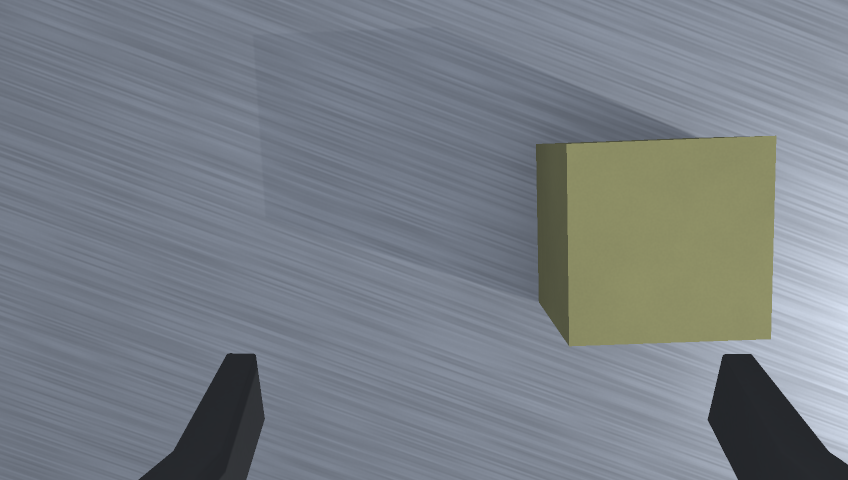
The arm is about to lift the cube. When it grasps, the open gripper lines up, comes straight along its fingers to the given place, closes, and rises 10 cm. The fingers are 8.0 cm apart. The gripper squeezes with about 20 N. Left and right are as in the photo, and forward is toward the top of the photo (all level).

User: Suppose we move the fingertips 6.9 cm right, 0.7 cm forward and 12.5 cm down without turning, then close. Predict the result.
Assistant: It's held firmly, and lifts cleanly.
